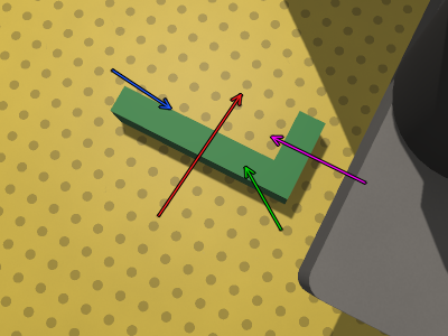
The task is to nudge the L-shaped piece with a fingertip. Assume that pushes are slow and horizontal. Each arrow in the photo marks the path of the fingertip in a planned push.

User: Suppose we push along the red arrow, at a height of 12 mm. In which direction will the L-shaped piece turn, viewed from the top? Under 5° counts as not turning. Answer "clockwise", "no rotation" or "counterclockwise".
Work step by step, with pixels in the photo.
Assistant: The push goes from (158, 215) to (240, 95).
In the photo, it goes mostly up.
The center of mass is at (227, 146).
The push's line passes left of the center of mass.
Pushing up, left of the center of mass, turns it clockwise.
Answer: clockwise
